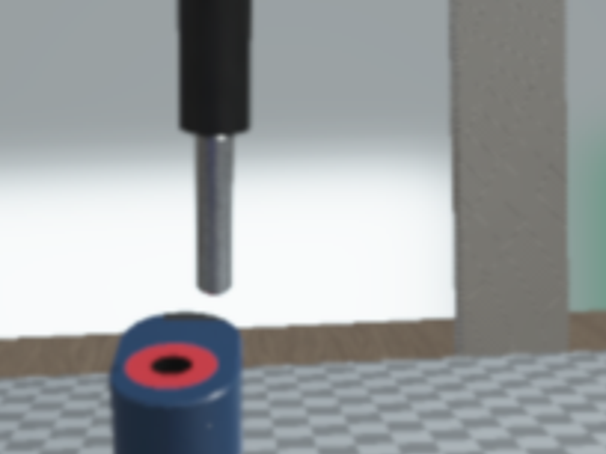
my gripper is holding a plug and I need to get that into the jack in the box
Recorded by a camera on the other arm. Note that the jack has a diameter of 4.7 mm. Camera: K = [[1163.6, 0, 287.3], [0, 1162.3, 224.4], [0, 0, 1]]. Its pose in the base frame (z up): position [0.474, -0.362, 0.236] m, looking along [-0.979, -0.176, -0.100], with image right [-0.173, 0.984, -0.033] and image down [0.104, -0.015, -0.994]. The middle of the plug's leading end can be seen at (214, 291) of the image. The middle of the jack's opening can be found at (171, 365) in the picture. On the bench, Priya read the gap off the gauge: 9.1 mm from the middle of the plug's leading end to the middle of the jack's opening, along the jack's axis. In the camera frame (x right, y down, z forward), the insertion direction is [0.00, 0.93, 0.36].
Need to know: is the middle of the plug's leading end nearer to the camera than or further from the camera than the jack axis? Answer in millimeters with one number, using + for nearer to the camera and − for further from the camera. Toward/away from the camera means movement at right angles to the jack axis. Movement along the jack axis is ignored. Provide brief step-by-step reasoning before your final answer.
Tip at (214, 291), jack at (171, 365)
Gap along the axis ≈ 9.1 mm
Pushed straight in, it lands at (215, 367)
Its miss has a component of 3.6 px nearer to the camera
Scale that way ≈ 4.37 px/mm
Offset = 3.6 / 4.37 = 0.8 mm
=> 0.8
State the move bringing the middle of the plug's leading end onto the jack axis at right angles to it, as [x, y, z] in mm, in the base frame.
[0.5, -4.8, 0.3]
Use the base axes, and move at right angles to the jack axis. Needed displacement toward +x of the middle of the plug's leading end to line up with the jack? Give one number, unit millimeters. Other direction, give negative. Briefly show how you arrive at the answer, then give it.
Move to the right ≈ -4.8 mm, along [-0.26, 0.97, -0.01]
Move further from the camera ≈ 0.8 mm, along [-0.93, -0.25, 0.27]
x: -4.8 × -0.26 + 0.8 × -0.93 = 0.5 mm
=> 0.5
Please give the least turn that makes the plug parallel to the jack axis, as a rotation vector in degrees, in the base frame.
[1, 1, 0]
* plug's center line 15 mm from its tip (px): (214, 155)
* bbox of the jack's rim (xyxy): [149, 355, 193, 375]
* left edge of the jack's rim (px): (149, 366)
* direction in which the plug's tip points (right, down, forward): [-0.02, 0.94, 0.35]
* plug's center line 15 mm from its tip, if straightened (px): (210, 156)
